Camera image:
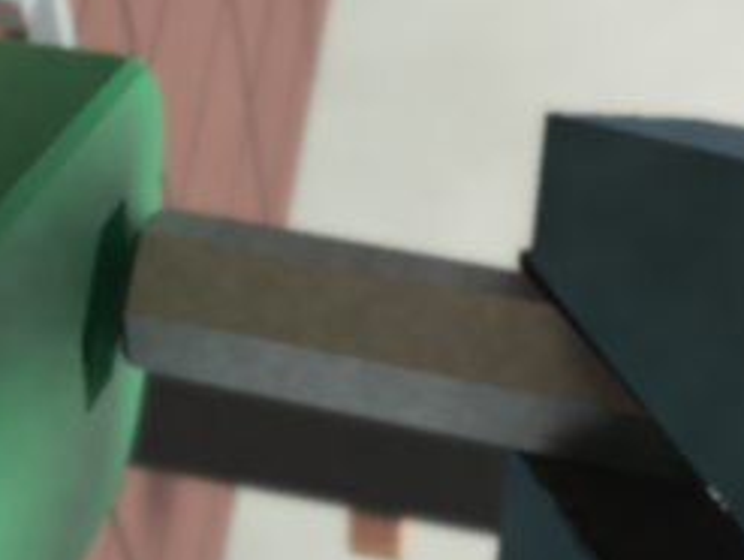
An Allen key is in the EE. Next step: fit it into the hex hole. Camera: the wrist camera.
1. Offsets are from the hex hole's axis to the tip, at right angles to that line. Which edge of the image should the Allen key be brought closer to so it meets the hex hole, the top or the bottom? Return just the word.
bottom
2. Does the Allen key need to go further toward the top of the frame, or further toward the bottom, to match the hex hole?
Further toward the bottom
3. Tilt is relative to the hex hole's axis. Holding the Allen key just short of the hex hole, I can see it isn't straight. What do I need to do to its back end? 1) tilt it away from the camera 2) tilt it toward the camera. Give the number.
1
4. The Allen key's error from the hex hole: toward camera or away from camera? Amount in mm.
Away from camera, 5 mm.
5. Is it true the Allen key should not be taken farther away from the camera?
Yes
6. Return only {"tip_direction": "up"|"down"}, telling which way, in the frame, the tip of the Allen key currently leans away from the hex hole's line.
{"tip_direction": "up"}
